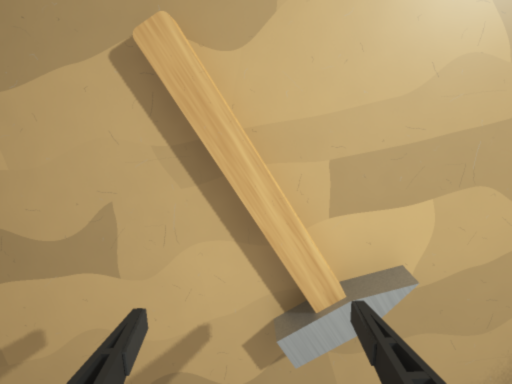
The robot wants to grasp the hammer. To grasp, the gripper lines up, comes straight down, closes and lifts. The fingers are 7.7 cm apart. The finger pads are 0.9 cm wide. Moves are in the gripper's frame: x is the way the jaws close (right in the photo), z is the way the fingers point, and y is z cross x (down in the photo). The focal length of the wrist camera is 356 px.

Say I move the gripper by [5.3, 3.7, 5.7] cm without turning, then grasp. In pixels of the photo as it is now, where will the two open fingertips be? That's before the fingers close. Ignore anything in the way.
[276, 310] and [411, 305]

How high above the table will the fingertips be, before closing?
1.1 cm

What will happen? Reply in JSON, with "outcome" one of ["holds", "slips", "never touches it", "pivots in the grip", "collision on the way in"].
{"outcome": "holds"}

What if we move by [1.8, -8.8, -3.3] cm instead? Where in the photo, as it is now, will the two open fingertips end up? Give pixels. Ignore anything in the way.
[152, 63] and [490, 57]

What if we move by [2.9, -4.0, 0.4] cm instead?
[219, 212] and [430, 206]

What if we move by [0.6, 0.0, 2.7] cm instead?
[176, 281] and [346, 276]

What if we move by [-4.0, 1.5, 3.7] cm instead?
[87, 302] and [246, 296]

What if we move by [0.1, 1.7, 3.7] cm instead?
[172, 302] and [329, 297]

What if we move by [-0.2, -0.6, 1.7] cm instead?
[152, 281] and [335, 275]
